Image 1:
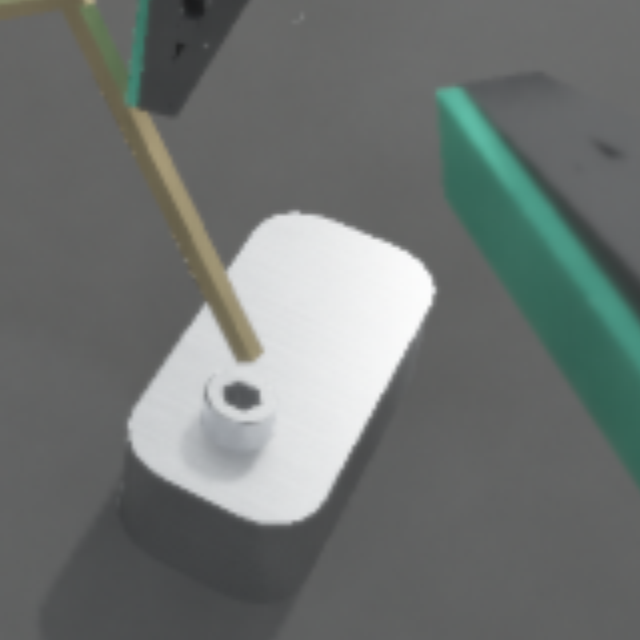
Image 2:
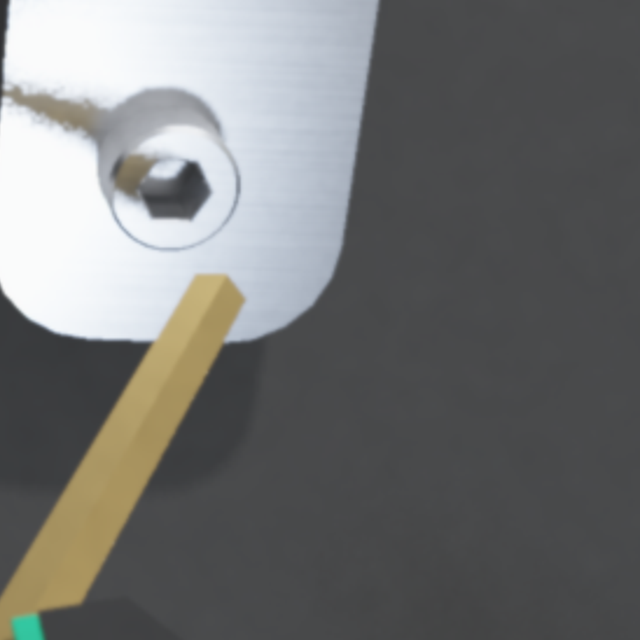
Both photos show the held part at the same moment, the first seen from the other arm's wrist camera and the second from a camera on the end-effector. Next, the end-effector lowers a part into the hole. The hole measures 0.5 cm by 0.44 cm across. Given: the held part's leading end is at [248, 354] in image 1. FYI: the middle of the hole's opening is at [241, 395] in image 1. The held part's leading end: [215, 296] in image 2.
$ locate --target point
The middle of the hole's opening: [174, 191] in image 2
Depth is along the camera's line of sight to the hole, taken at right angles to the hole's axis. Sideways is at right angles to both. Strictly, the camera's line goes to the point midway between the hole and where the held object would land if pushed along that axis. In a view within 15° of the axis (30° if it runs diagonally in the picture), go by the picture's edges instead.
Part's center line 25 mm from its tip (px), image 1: [174, 202]
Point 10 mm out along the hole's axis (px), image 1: [250, 340]
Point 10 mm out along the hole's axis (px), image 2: [203, 243]
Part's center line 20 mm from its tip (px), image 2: [125, 454]
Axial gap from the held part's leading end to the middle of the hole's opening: 11.0 mm
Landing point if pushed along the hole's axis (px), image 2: [183, 236]
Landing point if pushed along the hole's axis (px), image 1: [238, 415]

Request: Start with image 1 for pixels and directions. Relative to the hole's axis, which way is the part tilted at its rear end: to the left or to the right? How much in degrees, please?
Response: 27 degrees left

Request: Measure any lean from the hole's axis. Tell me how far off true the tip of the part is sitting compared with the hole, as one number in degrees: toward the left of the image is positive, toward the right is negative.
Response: -27°

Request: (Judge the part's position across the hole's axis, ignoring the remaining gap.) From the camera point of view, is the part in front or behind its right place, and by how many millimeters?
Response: In front, 3.4 mm

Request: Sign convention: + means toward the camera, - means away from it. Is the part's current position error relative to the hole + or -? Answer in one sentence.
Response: The error is +.

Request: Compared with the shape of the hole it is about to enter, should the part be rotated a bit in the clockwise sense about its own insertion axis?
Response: Yes

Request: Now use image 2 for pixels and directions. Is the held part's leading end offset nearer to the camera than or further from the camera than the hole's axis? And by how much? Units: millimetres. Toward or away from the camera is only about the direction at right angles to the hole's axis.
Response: 3.3 mm further
